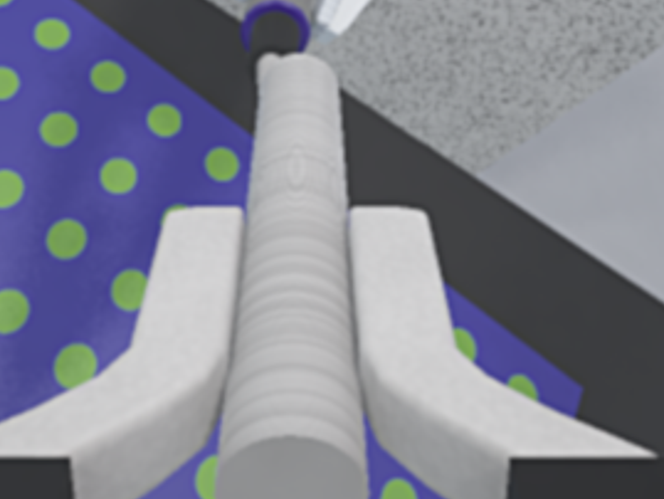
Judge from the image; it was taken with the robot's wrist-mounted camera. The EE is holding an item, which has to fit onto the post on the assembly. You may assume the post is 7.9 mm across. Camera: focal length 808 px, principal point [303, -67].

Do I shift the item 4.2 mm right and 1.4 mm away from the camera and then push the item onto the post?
No. That move goes the wrong way. Swing the item's rear end 2° towards the camera, pivoting on its leading end. Move the item 4.2 mm left and 1.4 mm away from the camera. Then push it straight on.
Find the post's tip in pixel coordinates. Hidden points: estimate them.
[267, 93]
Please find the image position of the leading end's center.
[299, 88]
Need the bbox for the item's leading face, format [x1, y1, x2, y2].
[261, 53, 337, 122]
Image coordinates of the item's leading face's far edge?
[296, 122]
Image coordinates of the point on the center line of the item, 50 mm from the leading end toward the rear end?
[293, 401]
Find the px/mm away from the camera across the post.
6.8
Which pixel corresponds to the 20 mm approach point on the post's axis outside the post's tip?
[257, 173]
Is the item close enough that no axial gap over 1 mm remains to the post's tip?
Yes
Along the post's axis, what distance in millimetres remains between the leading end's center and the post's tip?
0.3 mm
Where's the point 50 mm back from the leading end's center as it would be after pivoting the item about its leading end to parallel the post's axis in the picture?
[286, 380]
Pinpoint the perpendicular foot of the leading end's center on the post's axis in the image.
[267, 94]
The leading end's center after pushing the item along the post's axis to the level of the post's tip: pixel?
[299, 87]
